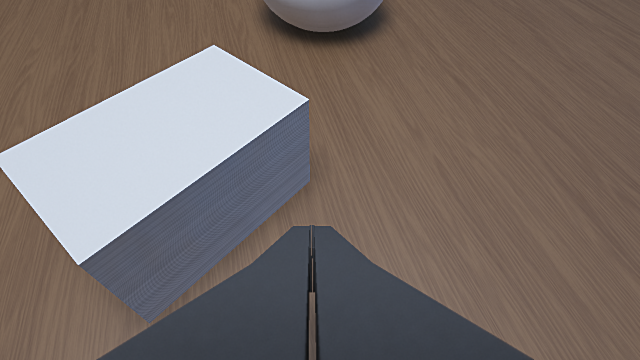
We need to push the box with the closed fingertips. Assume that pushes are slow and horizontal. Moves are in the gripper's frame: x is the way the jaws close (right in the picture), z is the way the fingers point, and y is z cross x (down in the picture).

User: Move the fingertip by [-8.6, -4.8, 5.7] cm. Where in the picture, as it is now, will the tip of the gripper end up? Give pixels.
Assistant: [150, 121]

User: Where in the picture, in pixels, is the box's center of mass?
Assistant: [184, 171]

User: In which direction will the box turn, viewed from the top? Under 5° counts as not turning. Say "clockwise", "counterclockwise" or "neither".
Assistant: neither

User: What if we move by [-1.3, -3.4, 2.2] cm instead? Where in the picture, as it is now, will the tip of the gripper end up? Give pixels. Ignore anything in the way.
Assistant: [282, 154]

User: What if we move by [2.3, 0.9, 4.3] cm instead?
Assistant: [354, 228]

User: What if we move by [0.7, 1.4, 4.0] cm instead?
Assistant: [325, 241]

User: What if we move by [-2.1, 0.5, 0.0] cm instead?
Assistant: [261, 257]

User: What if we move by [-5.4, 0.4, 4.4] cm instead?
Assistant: [209, 220]

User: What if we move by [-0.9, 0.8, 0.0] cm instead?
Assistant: [290, 263]

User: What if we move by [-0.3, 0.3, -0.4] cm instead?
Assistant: [303, 255]
